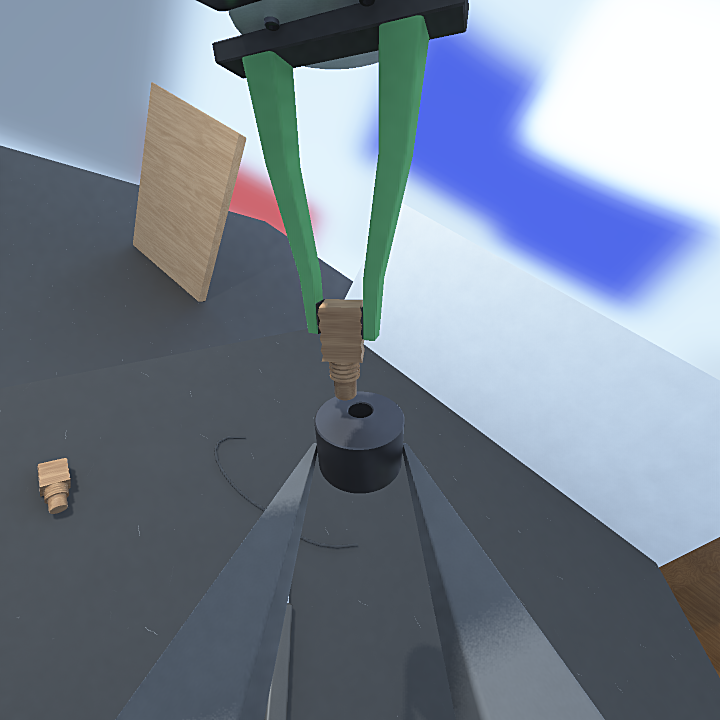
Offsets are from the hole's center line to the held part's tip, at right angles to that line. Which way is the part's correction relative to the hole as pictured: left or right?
Right
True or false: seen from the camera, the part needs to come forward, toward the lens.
True
